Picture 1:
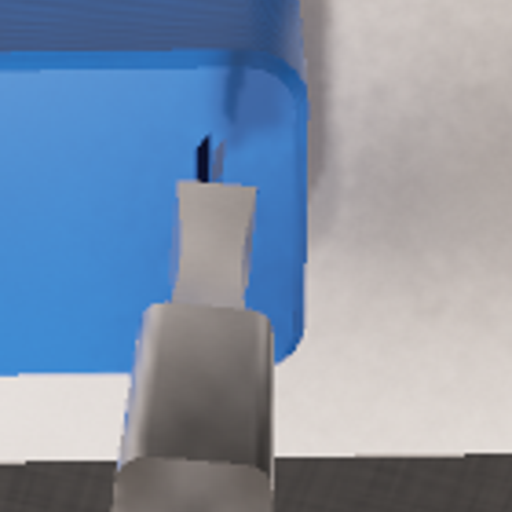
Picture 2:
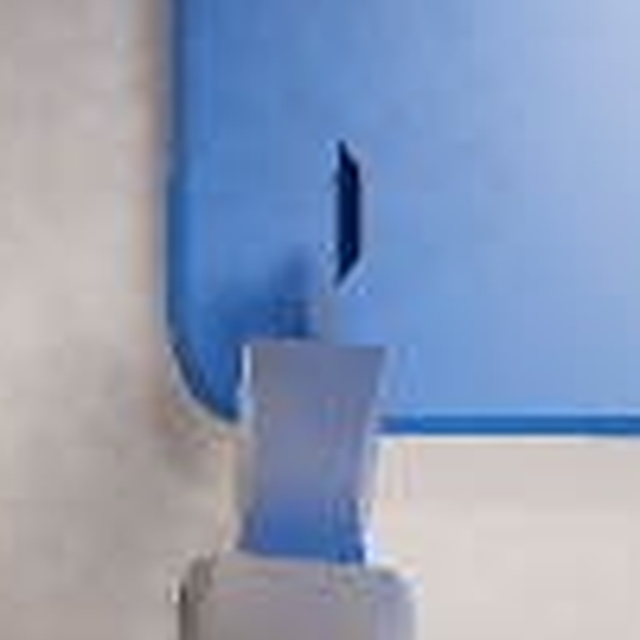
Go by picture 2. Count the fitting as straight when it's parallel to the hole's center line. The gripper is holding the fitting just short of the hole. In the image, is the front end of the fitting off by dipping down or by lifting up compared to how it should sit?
up
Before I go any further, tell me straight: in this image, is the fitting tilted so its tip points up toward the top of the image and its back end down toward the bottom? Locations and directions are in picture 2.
Yes
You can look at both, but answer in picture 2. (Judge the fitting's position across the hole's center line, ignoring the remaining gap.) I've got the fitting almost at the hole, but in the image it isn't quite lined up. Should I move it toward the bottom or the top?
top
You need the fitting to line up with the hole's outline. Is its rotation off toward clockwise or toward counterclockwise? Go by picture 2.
It's off toward clockwise.
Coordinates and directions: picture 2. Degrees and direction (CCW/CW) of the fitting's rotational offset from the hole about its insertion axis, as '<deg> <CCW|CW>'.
5.1 CW
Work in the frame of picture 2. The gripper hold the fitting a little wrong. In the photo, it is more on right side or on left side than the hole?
Left side
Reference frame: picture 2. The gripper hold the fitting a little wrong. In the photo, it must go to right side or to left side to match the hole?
Right side
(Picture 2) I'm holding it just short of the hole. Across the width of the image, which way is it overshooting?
To the left.
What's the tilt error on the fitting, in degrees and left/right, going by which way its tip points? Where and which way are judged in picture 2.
1.7° left
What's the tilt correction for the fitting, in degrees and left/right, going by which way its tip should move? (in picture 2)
1.7° right
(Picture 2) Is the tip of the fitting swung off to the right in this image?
No.
